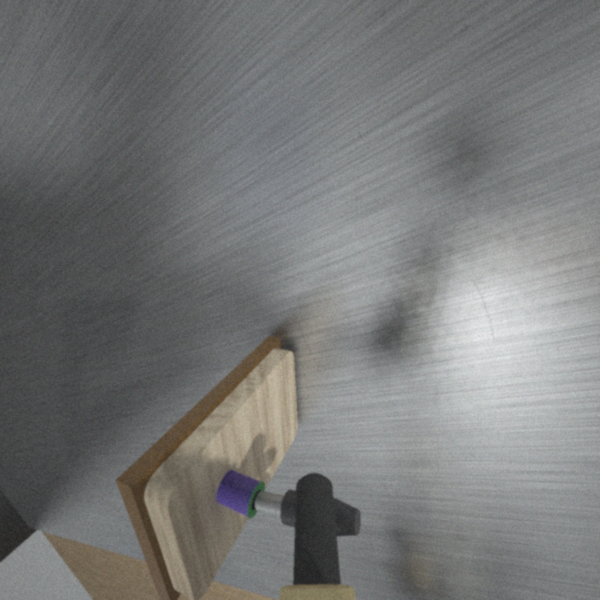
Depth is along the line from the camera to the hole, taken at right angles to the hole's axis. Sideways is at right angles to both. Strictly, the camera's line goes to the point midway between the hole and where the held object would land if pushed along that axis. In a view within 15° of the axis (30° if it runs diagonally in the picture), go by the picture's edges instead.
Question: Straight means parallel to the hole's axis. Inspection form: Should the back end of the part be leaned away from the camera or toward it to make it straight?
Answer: The back end should be leaned 11° away from the camera.

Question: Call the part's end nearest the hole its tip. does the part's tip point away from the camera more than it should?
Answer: yes

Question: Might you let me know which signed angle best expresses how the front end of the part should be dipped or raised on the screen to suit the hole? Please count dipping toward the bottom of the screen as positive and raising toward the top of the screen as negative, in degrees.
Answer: -8°

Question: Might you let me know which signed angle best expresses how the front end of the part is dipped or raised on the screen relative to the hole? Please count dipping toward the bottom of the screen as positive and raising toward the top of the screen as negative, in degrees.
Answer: +8°

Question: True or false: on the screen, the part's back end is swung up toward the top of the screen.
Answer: True
